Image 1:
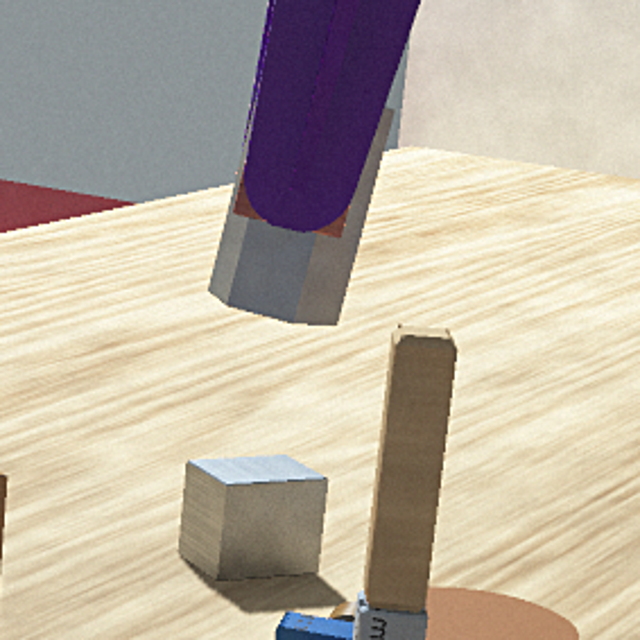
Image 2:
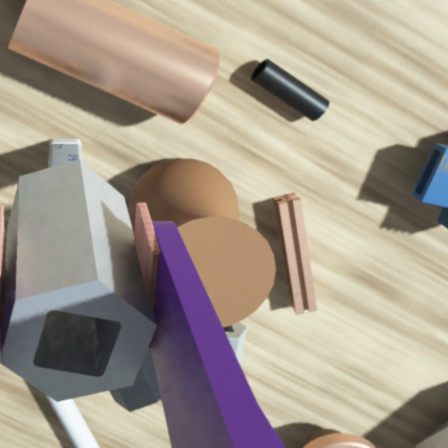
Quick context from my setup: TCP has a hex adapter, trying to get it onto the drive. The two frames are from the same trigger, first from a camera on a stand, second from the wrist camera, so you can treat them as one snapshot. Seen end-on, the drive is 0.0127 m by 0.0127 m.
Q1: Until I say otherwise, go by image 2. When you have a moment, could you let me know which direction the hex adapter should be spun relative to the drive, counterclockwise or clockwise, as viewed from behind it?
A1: Counterclockwise
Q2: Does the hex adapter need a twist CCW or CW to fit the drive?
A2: It needs a 13° twist CCW.
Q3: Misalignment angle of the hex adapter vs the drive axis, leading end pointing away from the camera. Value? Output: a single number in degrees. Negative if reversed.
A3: -9
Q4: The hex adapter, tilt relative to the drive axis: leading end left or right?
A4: Left
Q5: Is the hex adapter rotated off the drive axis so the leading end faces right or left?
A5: Left
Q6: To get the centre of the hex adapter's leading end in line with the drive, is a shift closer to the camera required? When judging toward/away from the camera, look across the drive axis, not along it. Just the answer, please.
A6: No
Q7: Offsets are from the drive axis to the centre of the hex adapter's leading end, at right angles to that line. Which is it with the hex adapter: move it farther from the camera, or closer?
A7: Move it farther from the camera, 32 mm.
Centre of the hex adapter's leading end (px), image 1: (271, 309)
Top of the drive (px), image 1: (425, 331)
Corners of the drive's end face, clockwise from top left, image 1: (398, 323), (448, 328), (453, 339), (401, 335)
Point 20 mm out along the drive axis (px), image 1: (436, 238)
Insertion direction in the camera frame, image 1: [-0.05, 0.96, 0.26]
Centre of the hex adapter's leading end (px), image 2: (64, 212)
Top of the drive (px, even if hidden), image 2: (63, 326)
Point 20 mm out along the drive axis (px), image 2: (63, 371)
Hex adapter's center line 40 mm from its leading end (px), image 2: (74, 320)
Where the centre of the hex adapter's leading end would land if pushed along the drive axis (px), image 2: (64, 209)
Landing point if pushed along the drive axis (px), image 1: (270, 318)
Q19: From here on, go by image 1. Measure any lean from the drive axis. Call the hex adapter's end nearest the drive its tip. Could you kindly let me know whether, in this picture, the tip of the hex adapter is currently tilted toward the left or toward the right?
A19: The tip is tilted toward the left.
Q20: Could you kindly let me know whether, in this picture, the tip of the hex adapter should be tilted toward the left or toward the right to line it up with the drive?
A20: The tip should be tilted toward the right.
